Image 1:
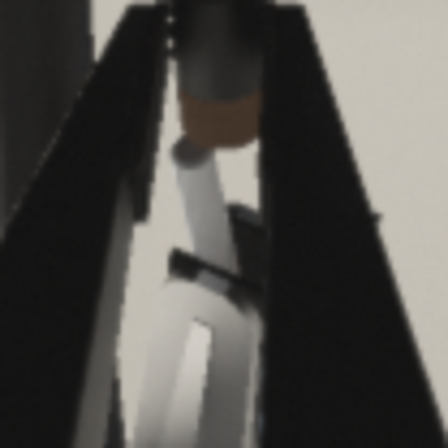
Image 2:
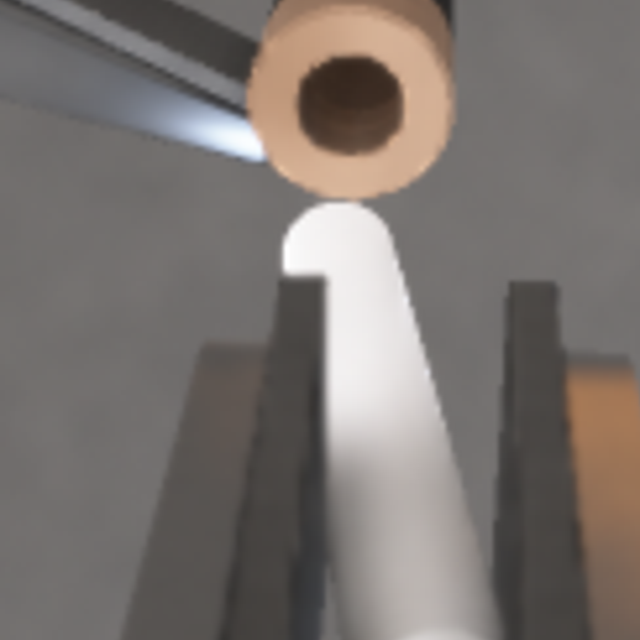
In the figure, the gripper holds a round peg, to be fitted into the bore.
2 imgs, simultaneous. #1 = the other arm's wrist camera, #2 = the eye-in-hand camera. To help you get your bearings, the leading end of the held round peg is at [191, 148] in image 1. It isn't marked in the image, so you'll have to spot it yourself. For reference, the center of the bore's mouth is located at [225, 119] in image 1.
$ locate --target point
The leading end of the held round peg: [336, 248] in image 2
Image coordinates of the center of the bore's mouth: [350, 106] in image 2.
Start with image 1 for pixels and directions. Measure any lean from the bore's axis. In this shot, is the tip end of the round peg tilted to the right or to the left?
It's tilted to the left.
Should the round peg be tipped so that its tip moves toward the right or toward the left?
Its tip should move toward the right.
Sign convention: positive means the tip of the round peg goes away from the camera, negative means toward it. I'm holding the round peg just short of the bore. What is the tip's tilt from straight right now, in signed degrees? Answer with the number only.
-7
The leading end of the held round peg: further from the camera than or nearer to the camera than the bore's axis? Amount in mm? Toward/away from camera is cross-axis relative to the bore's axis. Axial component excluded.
further, 2.5 mm
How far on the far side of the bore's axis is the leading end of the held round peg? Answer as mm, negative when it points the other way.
2.5
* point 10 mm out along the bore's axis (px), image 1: [229, 174]
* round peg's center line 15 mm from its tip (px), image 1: [206, 213]
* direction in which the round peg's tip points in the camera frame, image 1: [-0.06, -0.69, -0.72]
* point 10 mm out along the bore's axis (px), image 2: [340, 173]
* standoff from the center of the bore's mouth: 7.2 mm
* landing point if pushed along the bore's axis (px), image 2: [344, 195]
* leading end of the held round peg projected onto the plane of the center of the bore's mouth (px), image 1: [187, 107]
